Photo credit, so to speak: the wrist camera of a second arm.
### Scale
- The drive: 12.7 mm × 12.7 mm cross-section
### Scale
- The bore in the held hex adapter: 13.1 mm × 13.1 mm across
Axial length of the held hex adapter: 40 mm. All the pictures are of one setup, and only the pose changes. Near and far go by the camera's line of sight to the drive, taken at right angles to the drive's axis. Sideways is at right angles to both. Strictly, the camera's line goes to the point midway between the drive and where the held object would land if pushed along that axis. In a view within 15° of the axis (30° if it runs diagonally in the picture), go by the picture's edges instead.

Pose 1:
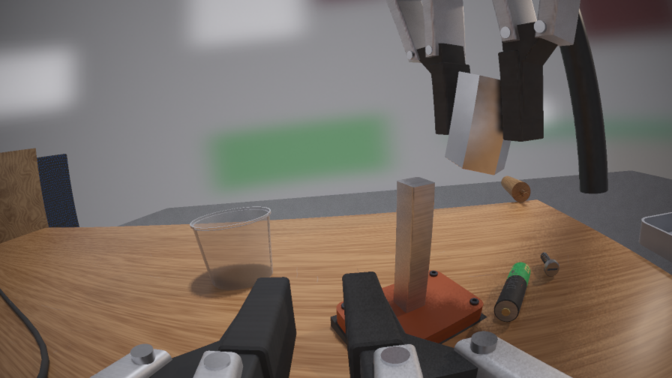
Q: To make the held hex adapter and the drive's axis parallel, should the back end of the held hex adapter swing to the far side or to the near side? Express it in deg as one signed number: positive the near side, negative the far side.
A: -5

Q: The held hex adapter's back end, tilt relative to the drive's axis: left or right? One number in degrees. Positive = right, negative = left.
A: +9

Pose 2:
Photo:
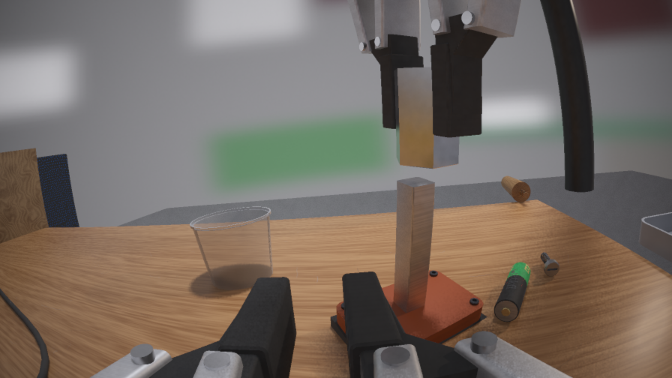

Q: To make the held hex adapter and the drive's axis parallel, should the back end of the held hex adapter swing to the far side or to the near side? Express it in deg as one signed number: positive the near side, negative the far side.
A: -1

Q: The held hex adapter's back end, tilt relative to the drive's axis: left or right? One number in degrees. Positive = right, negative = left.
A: 0
